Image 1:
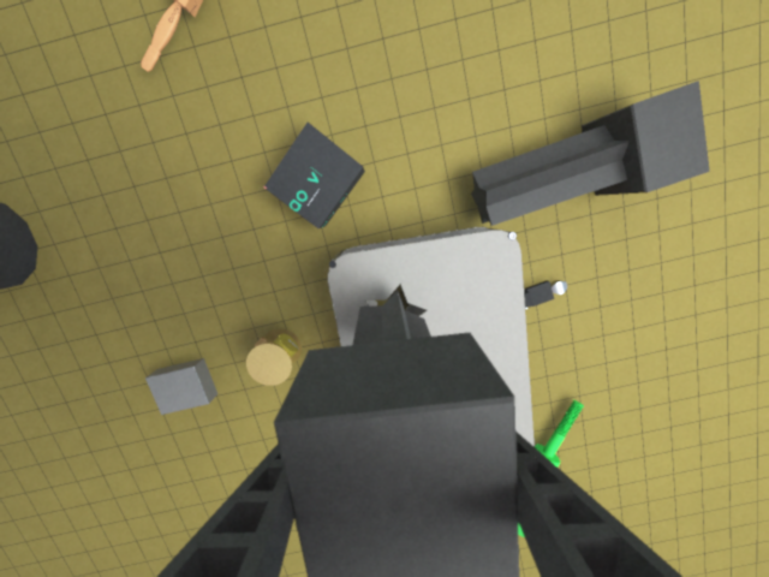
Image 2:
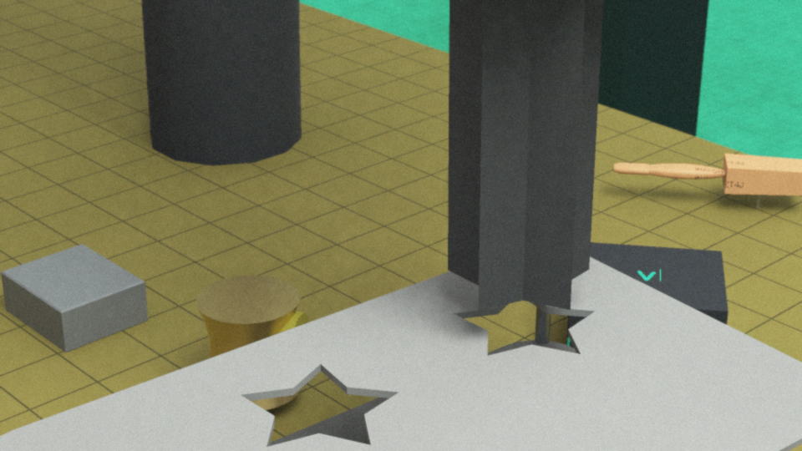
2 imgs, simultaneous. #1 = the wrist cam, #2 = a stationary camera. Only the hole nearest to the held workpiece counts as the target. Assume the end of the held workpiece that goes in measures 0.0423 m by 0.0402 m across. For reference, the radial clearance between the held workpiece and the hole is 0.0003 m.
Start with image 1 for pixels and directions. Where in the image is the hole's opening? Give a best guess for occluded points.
(394, 315)
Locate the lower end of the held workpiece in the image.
(390, 322)
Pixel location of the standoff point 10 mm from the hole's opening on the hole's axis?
(395, 319)
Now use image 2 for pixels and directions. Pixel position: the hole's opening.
(526, 323)
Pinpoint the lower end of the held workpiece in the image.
(520, 280)
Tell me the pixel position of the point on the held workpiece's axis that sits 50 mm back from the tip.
(524, 122)
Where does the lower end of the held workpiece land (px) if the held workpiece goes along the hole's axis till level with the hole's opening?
(518, 319)
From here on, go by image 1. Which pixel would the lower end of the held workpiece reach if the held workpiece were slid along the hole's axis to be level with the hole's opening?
(389, 316)
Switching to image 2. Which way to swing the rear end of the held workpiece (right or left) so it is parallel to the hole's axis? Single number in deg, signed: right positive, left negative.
+1
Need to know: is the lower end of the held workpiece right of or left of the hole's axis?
left
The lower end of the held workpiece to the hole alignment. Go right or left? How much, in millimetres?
right, 2.5 mm
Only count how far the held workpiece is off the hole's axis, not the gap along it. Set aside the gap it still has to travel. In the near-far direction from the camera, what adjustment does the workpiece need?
Move it nearer the camera.
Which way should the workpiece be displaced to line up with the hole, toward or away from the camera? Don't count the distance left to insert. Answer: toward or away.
toward
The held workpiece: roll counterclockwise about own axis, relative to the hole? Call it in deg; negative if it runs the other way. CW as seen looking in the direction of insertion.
-2
